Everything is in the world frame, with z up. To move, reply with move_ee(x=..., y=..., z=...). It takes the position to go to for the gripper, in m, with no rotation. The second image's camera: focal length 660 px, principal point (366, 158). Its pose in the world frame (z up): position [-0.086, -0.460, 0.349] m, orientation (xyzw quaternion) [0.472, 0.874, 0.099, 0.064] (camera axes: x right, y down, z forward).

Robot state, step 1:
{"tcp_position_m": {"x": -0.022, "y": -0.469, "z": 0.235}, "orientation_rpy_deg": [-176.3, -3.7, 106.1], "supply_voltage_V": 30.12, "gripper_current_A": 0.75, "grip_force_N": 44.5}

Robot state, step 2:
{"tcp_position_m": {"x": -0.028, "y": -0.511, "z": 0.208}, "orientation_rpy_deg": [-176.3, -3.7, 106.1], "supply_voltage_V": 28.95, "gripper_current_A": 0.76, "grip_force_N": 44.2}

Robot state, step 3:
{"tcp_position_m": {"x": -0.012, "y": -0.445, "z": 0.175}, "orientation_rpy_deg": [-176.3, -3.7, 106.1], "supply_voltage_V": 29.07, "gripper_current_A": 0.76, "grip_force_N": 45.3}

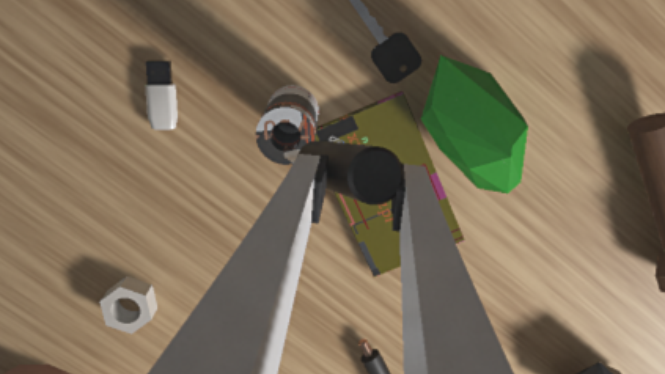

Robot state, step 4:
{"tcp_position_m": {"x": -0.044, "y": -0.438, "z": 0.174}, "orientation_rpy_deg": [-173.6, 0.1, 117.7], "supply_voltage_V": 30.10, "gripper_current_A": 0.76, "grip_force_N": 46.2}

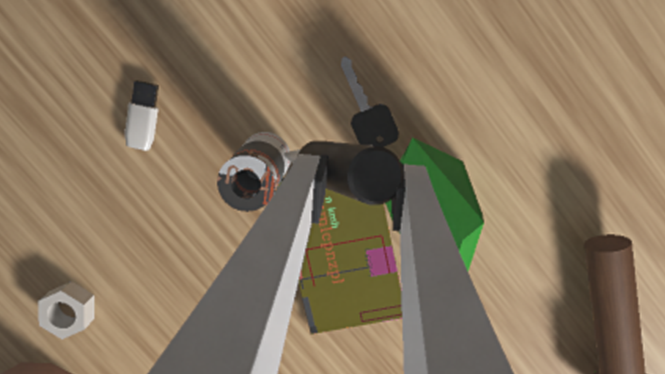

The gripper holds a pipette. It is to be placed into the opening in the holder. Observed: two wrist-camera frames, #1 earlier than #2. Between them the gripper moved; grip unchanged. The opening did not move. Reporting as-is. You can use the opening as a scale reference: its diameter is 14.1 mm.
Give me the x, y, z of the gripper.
{"x": -0.044, "y": -0.438, "z": 0.174}

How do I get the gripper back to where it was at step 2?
move_ee(x=-0.028, y=-0.511, z=0.208)
